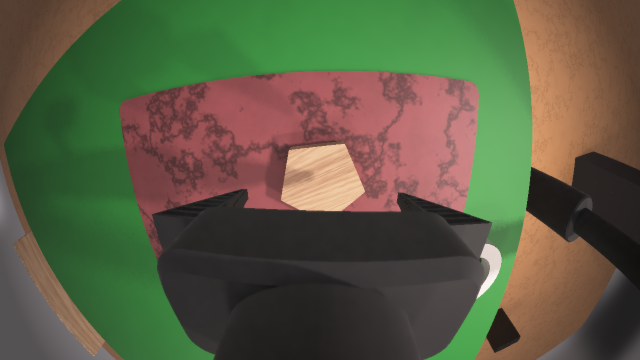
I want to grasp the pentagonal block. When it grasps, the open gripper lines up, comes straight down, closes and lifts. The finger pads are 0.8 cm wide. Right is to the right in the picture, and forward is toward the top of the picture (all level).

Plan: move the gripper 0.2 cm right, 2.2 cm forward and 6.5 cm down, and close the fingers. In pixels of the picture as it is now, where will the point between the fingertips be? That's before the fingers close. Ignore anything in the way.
(325, 147)

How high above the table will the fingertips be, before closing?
0.3 cm

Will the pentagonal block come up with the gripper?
Yes.

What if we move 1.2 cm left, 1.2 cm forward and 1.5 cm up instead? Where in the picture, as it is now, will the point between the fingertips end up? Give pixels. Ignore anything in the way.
(303, 187)

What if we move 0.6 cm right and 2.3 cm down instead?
(330, 184)

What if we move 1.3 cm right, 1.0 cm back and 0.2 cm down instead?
(340, 207)
